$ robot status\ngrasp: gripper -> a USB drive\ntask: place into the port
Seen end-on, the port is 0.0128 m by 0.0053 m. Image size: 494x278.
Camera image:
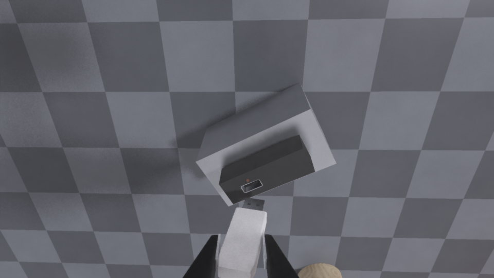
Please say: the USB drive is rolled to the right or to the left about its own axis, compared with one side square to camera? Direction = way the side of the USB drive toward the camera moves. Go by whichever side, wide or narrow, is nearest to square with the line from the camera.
Left
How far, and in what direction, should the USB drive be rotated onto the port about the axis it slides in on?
28.4 degrees counterclockwise
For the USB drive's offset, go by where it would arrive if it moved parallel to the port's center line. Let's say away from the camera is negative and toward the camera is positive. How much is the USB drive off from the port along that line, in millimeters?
-2.7 mm
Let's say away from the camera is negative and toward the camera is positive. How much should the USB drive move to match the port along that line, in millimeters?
+2.7 mm
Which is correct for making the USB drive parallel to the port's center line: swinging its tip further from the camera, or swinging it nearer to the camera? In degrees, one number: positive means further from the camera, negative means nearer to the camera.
-1.0
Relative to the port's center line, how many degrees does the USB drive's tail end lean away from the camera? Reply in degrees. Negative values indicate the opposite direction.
-1.0
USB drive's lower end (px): (255, 201)
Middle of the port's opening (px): (251, 186)
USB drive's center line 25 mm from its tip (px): (246, 231)
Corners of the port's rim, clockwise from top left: (241, 186), (258, 179), (262, 185), (244, 192)
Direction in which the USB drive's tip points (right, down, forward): [0.22, -0.45, 0.86]
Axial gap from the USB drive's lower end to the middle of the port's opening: 11.3 mm
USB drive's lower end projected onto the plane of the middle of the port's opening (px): (255, 189)
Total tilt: 10.5°
